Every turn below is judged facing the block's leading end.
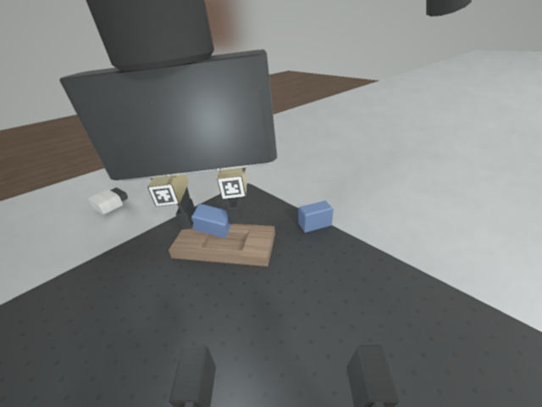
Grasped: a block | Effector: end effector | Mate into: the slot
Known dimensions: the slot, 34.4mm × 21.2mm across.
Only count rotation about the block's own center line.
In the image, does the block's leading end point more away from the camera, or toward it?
away

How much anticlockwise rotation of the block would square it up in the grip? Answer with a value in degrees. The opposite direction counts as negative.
-17
